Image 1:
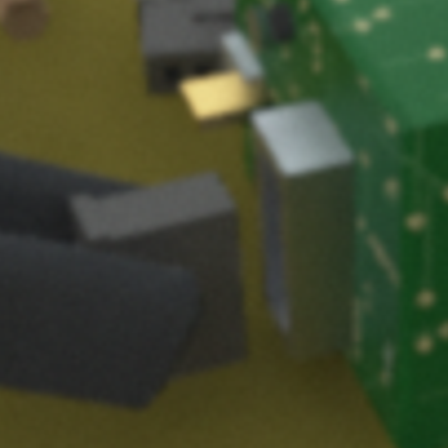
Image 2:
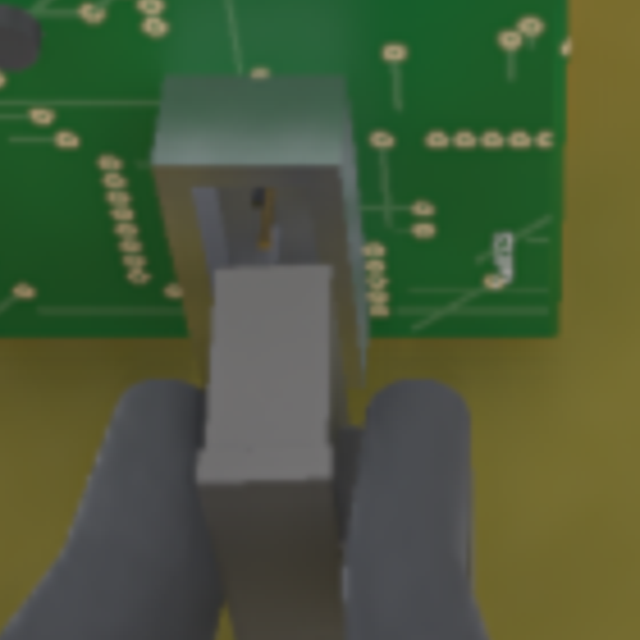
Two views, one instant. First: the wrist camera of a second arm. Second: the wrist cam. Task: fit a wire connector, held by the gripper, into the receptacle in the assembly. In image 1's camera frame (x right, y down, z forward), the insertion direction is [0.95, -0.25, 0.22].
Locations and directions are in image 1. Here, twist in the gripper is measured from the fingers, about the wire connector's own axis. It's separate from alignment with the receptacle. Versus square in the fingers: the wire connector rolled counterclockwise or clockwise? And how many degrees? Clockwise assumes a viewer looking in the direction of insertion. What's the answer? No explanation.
0.0°

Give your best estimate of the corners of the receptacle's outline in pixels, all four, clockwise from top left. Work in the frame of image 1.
(258, 142), (280, 180), (287, 335), (267, 296)

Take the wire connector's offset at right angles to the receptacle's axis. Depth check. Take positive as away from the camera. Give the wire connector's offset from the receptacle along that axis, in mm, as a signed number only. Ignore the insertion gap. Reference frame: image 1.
-0.8

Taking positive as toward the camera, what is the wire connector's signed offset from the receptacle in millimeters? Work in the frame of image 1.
+0.8 mm

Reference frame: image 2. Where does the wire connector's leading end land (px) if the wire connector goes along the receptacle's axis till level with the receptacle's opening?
(293, 292)

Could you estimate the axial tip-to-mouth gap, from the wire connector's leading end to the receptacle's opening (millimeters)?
4.9

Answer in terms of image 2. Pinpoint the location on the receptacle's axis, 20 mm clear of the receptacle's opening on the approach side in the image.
(239, 566)

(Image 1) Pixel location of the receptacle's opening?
(273, 241)

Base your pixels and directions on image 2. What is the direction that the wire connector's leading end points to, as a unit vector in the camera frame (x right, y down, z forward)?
[-0.04, -0.79, 0.61]

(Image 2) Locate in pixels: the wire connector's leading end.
(288, 357)

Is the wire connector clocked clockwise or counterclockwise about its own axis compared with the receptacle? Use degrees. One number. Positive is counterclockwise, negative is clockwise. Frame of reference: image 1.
0.0

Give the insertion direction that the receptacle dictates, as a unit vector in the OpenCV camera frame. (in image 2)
[0.00, -0.79, 0.61]

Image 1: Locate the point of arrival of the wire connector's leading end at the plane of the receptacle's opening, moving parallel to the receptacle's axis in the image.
(278, 257)

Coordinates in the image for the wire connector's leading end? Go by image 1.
(233, 267)

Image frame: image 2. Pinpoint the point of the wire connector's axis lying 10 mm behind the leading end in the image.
(284, 497)

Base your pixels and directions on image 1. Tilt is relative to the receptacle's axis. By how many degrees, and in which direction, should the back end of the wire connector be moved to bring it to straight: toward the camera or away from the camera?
2.0°, away from the camera

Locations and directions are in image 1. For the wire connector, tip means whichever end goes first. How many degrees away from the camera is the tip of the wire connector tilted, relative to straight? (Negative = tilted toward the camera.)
2.0°

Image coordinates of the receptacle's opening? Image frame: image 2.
(266, 285)

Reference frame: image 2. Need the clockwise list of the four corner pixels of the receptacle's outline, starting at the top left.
(191, 187), (307, 187), (332, 371), (229, 371)

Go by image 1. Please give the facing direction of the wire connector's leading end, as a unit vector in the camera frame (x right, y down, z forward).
[0.93, -0.27, 0.25]

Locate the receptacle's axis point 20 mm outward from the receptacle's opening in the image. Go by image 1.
(86, 283)

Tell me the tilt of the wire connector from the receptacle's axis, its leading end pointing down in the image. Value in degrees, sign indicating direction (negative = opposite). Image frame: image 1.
-1.5

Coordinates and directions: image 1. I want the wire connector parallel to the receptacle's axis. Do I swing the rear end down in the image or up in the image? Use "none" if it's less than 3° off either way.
none
